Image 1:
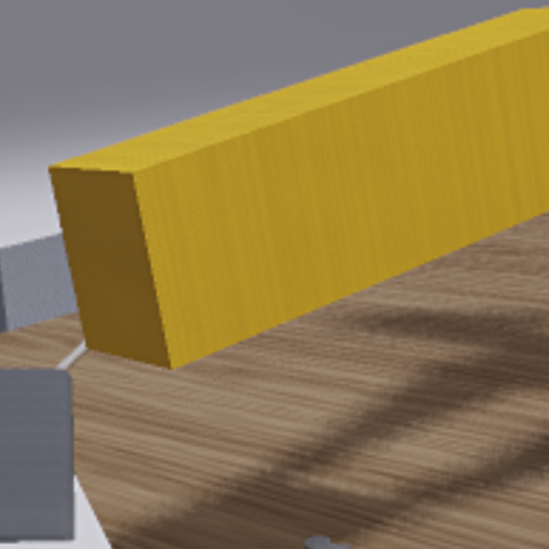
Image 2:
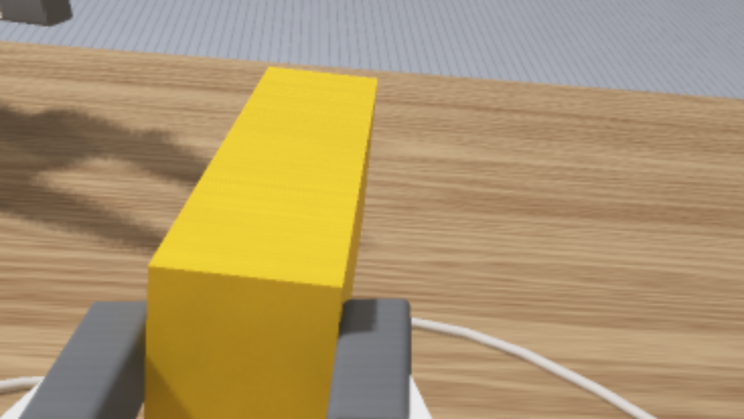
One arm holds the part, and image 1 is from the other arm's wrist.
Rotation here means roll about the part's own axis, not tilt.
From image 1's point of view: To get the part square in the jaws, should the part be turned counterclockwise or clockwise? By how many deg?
clockwise, 7.3 deg
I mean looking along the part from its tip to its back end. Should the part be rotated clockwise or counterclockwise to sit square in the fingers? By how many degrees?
clockwise, 7.3 deg
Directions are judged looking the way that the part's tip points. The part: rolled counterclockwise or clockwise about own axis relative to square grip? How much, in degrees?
clockwise, 7.3 deg
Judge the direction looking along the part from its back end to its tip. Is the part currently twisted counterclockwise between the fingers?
no
